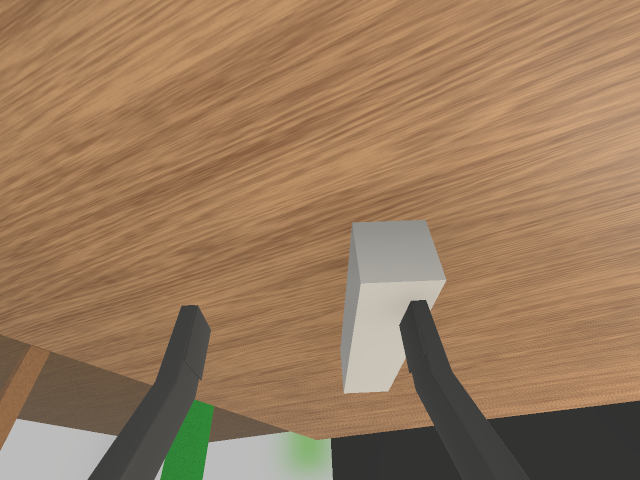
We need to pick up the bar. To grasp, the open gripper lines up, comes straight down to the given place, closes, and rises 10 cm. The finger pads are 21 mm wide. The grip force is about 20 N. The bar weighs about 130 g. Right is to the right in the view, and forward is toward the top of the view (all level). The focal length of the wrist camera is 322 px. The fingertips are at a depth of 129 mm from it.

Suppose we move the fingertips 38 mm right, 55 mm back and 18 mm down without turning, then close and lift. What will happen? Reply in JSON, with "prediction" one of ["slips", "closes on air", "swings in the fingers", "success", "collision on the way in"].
{"prediction": "success"}

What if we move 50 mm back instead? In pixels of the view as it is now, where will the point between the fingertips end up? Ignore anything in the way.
(309, 360)

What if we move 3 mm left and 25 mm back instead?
(301, 341)

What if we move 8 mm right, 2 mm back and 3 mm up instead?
(325, 323)
